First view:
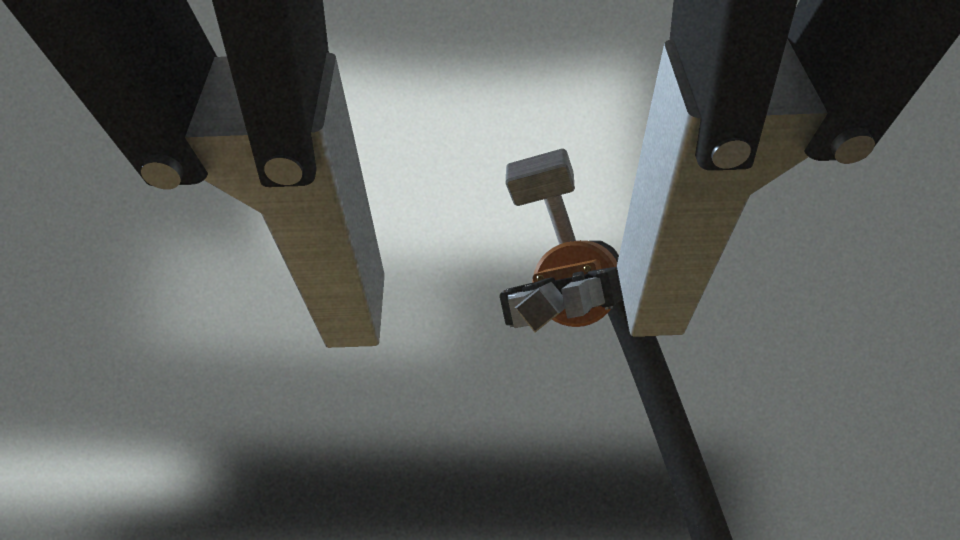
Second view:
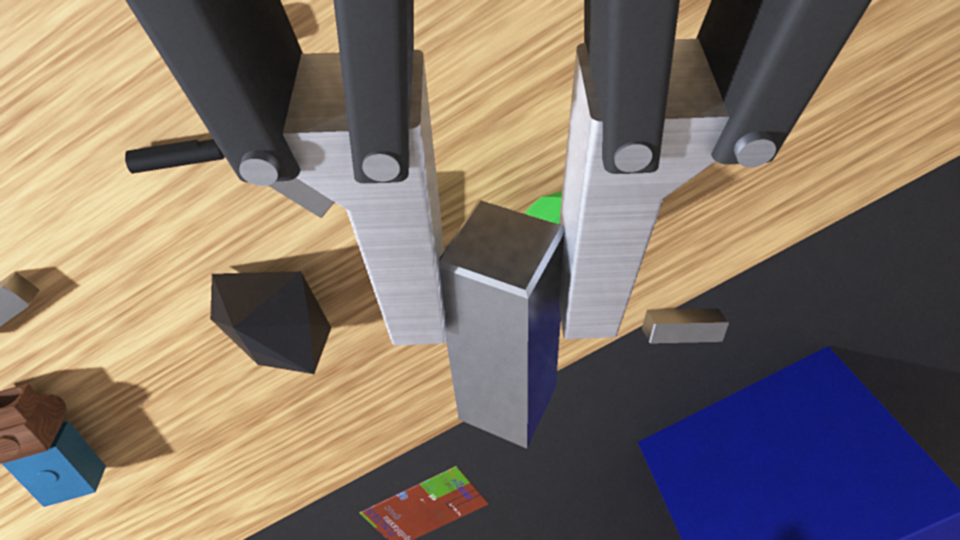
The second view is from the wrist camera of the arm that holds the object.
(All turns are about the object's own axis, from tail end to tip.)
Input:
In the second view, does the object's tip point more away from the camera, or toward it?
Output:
away
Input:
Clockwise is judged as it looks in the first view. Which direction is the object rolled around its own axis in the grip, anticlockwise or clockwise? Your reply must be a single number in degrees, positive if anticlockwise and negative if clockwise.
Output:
27.6
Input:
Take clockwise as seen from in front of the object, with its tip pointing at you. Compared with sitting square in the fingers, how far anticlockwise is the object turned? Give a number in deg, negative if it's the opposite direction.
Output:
27.6
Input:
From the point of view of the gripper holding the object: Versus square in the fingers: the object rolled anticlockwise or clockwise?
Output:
clockwise
